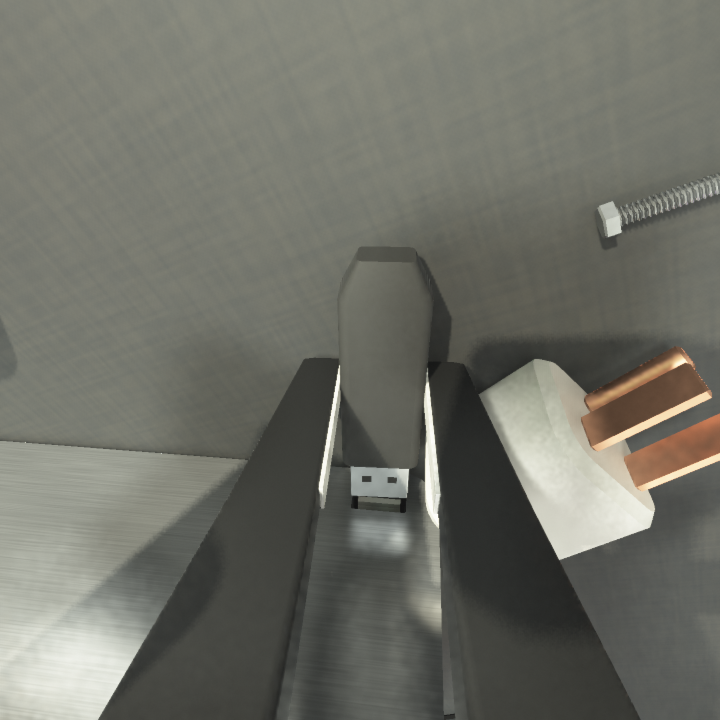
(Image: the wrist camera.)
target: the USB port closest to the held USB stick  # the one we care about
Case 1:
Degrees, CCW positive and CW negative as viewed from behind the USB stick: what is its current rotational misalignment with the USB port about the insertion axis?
3°

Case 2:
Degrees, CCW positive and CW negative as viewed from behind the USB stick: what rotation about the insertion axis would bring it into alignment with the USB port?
-3°

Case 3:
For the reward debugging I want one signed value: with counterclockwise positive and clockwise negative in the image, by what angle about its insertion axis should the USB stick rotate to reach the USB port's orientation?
-3°

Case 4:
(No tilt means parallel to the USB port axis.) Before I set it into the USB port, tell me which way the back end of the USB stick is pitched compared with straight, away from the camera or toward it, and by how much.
Away from the camera by 3°
